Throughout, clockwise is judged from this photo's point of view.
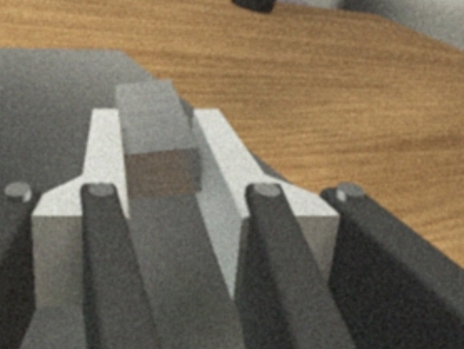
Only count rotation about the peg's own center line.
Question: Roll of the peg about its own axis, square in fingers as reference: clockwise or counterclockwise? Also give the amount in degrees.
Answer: 6.4 degrees counterclockwise

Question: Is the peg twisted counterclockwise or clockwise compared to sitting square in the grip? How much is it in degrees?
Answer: 6.4 degrees counterclockwise

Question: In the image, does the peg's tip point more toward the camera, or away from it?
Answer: away
